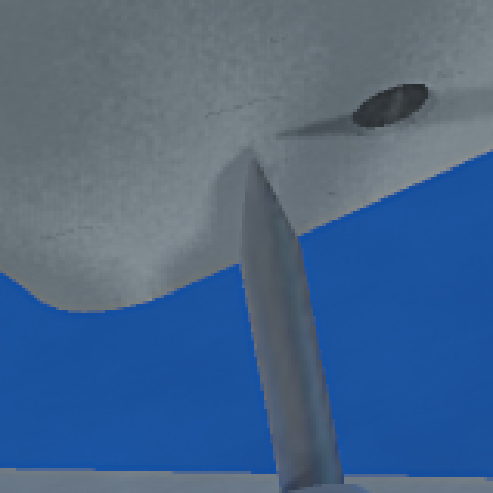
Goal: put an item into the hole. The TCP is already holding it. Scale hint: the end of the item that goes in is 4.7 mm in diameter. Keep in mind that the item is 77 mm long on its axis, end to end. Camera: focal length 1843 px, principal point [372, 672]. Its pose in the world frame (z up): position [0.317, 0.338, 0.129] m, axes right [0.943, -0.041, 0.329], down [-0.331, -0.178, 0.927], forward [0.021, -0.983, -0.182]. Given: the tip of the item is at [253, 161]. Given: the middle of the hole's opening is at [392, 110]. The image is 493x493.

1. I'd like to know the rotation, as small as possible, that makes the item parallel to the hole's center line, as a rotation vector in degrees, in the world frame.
[-3, 9, 0]

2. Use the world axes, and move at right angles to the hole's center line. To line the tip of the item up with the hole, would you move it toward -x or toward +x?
+x

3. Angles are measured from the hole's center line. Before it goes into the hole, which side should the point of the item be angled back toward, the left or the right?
It should be angled back toward the left.

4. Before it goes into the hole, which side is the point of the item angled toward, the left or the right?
It's angled toward the right.

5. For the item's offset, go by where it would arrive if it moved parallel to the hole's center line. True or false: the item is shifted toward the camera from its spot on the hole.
True

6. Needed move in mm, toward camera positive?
-4.1 mm
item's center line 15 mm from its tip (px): [288, 353]
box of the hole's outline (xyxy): [354, 87, 430, 133]
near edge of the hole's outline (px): [387, 92]
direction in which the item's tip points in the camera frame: [-0.18, -0.97, 0.13]
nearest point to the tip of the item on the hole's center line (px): [400, 130]
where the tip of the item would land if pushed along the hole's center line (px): [246, 141]
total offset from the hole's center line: 11.9 mm
